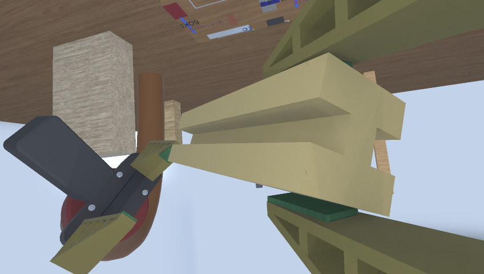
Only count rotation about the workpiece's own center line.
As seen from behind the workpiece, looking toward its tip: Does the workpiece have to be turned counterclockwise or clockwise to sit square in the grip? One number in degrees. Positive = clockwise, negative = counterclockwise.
-18
